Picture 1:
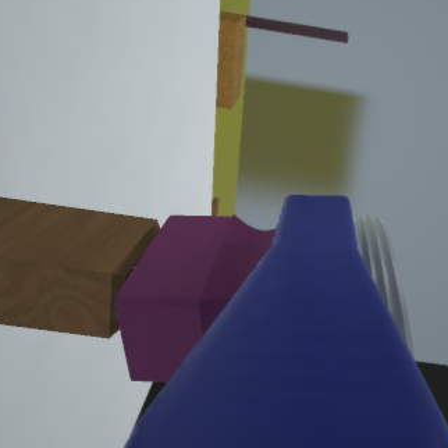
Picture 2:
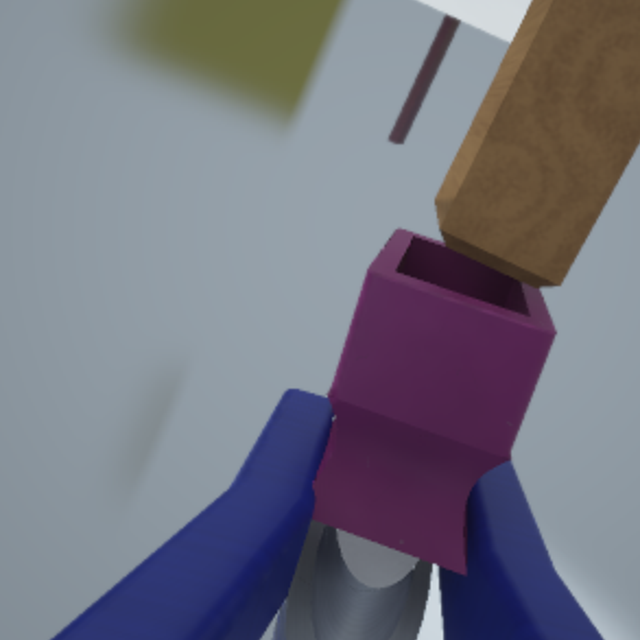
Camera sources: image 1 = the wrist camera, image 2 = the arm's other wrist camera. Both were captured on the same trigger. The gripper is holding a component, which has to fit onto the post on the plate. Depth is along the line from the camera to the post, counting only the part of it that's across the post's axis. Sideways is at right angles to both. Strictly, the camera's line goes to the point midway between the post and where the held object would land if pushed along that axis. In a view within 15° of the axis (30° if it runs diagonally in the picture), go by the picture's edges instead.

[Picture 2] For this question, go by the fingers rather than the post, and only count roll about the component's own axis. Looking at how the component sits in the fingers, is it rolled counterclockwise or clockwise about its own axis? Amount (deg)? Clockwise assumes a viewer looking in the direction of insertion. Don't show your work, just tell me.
Counterclockwise, 7.2 deg
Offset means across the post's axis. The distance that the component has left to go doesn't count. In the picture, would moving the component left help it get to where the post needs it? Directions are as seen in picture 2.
No
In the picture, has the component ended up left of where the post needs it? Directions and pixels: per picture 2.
Yes
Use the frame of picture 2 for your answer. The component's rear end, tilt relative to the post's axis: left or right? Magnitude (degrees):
Right, 8.0 deg
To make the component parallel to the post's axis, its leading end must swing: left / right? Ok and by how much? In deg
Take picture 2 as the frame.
Right, 8.0 deg
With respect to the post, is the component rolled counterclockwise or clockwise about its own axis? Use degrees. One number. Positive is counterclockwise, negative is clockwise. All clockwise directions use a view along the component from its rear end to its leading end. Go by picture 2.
5.7
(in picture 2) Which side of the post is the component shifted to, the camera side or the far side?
The camera side, 2.9 mm.
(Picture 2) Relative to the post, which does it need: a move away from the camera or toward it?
away
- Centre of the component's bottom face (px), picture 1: (152, 289)
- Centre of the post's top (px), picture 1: (144, 274)
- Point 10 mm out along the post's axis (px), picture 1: (185, 280)
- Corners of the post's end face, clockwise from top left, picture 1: (161, 231), (158, 272), (123, 325), (125, 276)
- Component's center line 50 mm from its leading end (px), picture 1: (364, 293)
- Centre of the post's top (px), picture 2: (483, 249)
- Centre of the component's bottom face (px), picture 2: (463, 270)
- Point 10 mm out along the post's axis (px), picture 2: (451, 310)
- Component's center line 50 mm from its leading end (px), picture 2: (361, 568)
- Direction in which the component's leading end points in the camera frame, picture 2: [0.29, -0.93, -0.20]
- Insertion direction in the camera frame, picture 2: [0.43, -0.88, -0.20]
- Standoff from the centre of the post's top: 3.3 mm
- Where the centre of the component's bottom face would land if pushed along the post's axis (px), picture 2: (474, 249)
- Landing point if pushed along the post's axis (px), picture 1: (138, 287)
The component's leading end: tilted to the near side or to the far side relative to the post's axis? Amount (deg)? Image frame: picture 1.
Far side, 5.4 deg
